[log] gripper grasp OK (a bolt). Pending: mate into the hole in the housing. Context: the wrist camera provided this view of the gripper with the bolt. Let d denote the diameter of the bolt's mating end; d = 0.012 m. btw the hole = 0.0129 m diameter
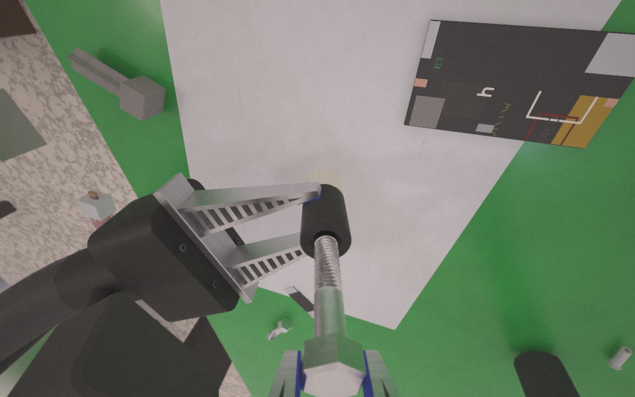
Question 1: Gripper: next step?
It's lined up and straight, so slide it straight in.

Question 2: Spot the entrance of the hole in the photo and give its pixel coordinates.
(325,242)

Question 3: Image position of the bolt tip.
(326,244)

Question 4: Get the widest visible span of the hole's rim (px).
25 px

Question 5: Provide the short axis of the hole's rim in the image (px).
19 px

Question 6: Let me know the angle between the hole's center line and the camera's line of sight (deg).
40.0°

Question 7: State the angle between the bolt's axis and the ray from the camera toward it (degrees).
40.3°

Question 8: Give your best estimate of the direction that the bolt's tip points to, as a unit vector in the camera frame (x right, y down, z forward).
[0.00, -0.51, 0.86]

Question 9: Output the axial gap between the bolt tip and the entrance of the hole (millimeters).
1.4 mm

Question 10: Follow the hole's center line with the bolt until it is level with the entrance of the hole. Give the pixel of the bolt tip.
(325,242)

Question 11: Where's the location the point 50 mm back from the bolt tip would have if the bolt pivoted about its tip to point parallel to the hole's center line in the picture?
(331,339)
